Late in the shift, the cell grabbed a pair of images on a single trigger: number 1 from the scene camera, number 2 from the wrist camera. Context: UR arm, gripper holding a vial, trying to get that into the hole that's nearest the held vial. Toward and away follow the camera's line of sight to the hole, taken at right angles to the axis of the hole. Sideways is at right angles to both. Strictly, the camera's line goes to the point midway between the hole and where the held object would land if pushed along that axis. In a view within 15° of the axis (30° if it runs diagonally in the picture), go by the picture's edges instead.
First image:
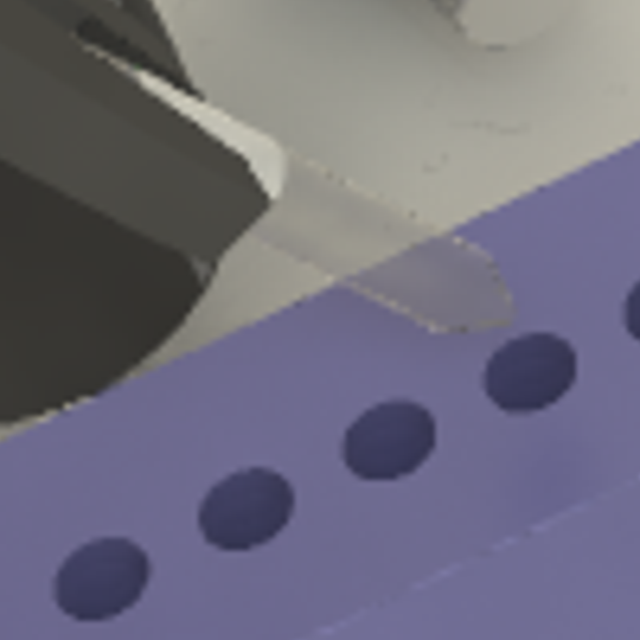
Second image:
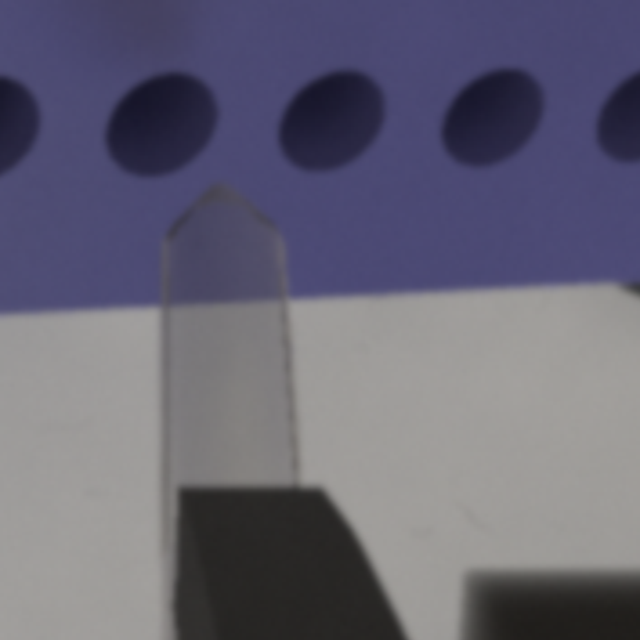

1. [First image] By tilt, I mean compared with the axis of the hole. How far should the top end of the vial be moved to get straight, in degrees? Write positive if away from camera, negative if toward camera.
+2.6°

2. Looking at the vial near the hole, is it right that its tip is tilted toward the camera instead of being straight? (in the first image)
No

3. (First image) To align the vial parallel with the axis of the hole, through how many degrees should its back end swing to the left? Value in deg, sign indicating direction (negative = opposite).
-21.8

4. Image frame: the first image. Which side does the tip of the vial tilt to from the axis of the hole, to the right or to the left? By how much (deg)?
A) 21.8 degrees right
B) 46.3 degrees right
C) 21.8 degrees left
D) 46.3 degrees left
A
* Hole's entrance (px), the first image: (530, 372)
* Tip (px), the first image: (507, 314)
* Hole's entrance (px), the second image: (162, 125)
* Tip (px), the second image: (220, 194)
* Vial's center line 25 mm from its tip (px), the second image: (229, 419)
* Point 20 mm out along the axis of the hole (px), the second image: (275, 279)
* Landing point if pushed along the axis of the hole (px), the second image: (168, 125)
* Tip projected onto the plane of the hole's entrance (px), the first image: (535, 370)
